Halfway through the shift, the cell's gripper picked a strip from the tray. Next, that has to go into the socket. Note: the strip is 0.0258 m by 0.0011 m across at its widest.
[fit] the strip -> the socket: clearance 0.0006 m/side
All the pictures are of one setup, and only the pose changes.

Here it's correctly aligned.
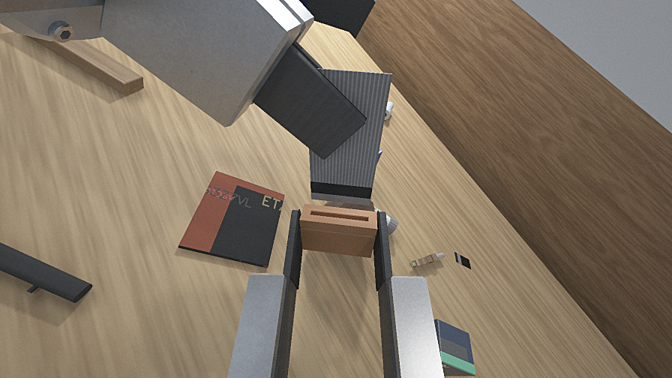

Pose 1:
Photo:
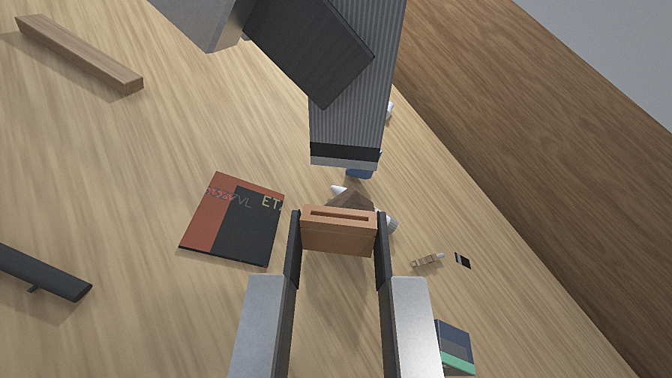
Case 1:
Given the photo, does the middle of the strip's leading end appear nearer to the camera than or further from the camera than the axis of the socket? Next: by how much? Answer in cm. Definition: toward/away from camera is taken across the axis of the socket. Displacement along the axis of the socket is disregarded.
Further, 0.01 cm

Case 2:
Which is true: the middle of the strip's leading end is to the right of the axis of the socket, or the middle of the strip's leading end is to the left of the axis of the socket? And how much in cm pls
Right, 0.04 cm

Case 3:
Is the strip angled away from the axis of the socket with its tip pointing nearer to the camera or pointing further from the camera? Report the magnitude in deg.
0°

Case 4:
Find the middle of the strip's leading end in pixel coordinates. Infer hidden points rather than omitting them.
(343, 166)

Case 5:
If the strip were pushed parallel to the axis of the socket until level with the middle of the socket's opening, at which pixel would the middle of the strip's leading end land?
(340, 215)

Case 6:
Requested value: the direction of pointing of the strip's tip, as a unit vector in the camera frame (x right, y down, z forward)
[-0.03, 0.76, 0.65]

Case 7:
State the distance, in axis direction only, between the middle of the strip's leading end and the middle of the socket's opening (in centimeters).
2.78 cm

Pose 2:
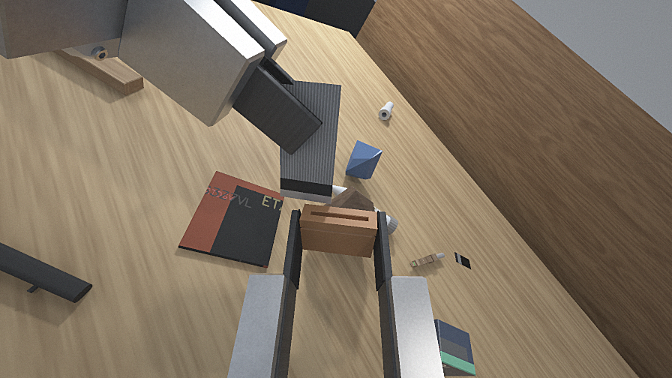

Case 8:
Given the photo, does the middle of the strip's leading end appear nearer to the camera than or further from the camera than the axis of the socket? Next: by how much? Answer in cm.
Further, 1.08 cm

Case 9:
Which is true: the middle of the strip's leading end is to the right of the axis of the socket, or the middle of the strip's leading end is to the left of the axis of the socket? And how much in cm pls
Left, 1.61 cm

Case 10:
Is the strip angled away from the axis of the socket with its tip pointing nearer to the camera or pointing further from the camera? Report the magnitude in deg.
Nearer, 15°

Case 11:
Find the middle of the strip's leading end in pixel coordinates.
(305, 199)

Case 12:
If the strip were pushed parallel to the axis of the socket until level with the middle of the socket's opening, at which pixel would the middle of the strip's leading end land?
(305, 200)

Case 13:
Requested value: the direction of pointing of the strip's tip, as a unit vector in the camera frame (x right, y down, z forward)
[-0.09, 0.90, 0.43]

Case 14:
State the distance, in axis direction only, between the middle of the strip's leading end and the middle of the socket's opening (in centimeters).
0.03 cm

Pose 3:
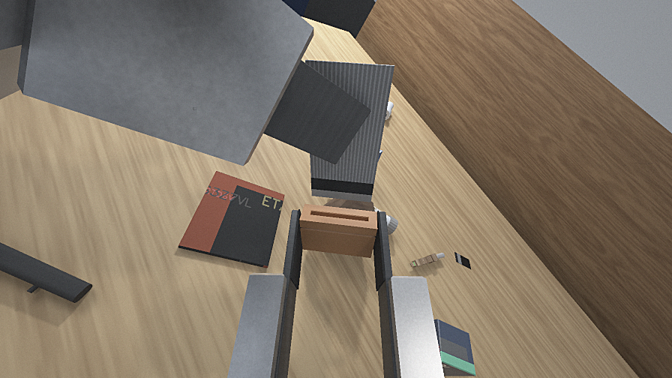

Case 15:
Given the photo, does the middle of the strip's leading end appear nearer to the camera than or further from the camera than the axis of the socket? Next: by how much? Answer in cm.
Nearer, 0.02 cm

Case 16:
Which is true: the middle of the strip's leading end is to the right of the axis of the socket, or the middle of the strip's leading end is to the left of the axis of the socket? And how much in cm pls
Right, 0.03 cm

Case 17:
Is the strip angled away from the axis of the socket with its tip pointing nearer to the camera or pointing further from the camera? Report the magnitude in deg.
0°

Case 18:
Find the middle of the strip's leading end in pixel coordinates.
(341, 198)

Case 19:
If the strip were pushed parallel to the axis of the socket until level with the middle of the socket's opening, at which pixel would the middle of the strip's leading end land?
(340, 216)

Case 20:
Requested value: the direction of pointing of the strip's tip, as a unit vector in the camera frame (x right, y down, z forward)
[-0.03, 0.76, 0.65]

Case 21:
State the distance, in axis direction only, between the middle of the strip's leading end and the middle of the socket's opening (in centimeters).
1.14 cm

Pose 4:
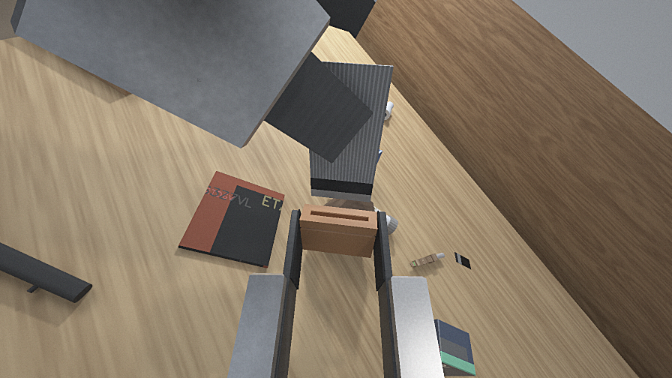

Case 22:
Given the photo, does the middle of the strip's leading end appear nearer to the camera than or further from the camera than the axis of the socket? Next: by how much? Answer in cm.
0.00 cm

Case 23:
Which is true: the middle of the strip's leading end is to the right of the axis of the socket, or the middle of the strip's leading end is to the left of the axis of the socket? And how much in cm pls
Right, 0.01 cm

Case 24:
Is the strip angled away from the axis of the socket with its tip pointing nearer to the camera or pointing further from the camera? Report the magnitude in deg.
0°

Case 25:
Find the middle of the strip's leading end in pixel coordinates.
(340, 198)

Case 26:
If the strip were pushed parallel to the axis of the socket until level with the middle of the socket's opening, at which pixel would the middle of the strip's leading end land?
(339, 215)

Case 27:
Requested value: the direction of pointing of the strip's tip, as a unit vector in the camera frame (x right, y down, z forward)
[-0.03, 0.76, 0.65]

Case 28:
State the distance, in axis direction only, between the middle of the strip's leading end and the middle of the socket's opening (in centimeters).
1.12 cm

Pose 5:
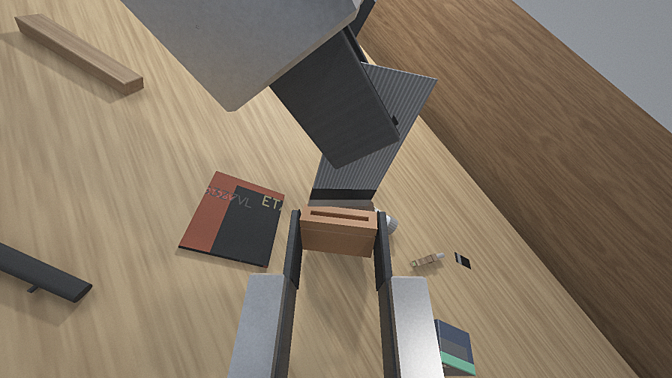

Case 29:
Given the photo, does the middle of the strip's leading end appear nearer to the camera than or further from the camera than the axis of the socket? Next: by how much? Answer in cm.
Nearer, 0.75 cm

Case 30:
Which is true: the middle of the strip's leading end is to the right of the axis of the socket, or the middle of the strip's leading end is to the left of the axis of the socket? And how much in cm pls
Left, 0.04 cm

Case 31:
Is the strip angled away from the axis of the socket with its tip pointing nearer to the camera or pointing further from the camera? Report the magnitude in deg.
Further, 3°

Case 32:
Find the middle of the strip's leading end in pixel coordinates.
(338, 205)

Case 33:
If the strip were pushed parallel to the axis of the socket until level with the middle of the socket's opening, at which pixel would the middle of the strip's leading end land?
(337, 228)

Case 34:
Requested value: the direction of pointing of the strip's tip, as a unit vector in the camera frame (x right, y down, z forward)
[-0.26, 0.68, 0.68]

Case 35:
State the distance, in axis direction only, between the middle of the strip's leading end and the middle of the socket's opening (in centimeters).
1.42 cm

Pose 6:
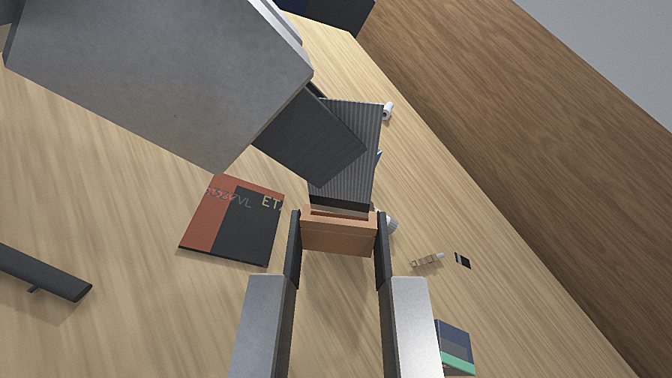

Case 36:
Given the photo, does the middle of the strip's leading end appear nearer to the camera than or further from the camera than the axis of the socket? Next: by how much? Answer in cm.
Nearer, 0.27 cm

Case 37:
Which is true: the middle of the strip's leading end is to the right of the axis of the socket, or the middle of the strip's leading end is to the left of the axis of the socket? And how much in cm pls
Left, 0.01 cm

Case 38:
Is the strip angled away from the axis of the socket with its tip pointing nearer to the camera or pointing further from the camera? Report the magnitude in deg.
Further, 8°

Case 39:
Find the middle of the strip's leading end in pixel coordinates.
(339, 212)

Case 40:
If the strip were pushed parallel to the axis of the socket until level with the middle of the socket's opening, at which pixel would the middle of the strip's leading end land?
(338, 220)

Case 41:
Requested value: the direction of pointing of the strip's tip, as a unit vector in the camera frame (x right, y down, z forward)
[0.02, 0.66, 0.75]

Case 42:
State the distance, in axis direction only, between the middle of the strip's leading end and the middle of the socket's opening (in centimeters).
0.49 cm

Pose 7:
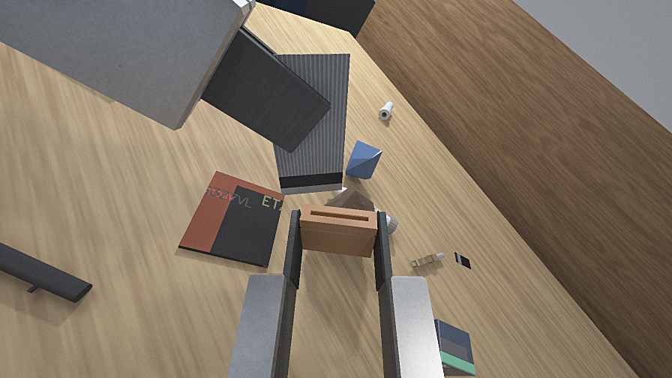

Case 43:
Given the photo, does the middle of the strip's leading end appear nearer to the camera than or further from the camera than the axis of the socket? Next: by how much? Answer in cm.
Further, 0.15 cm

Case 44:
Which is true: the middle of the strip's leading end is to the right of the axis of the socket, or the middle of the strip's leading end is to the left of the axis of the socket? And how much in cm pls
Left, 1.22 cm

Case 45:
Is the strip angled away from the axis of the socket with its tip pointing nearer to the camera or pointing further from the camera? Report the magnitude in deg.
Further, 3°

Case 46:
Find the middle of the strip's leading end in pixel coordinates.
(312, 191)

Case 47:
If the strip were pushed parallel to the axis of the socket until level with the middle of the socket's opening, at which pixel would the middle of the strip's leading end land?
(313, 213)

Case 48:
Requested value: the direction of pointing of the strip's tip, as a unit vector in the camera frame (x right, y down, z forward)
[-0.03, 0.73, 0.69]

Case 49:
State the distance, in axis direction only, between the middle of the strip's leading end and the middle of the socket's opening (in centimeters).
1.34 cm
